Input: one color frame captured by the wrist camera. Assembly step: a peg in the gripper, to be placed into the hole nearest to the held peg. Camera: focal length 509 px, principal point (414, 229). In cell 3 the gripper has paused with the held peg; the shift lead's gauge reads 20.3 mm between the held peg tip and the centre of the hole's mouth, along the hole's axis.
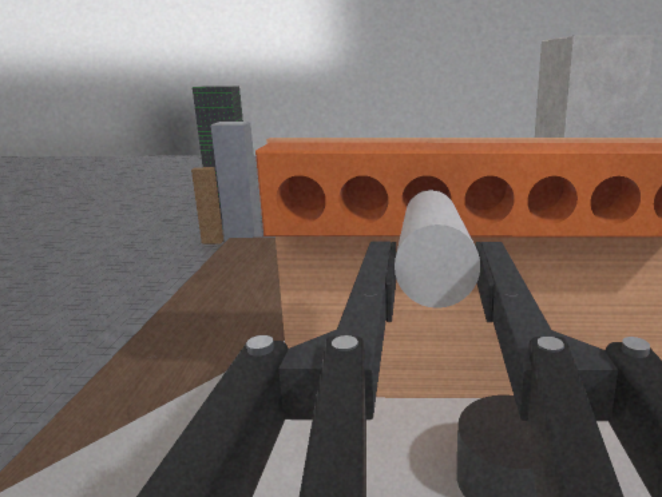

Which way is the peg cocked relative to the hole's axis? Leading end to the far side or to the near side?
far side
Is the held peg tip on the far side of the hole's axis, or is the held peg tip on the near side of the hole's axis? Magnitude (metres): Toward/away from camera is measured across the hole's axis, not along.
far side, 0.002 m
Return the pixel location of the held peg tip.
(430, 215)
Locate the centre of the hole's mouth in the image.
(426, 200)
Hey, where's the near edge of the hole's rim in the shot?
(424, 175)
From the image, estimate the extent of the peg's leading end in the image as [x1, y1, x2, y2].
[405, 190, 455, 240]
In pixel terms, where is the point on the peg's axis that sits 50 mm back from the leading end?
(433, 235)
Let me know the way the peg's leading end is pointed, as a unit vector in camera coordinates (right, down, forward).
[0.01, -0.17, 0.99]
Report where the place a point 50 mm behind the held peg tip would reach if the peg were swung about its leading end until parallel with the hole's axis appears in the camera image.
(433, 255)
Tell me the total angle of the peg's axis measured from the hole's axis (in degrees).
8.6°
